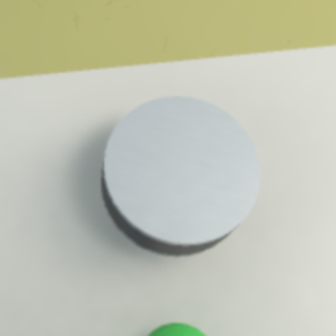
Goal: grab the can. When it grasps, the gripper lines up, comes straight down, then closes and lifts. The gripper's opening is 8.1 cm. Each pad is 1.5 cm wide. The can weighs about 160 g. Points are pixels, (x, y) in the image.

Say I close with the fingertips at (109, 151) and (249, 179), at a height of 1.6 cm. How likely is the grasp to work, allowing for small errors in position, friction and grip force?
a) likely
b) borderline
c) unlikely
c
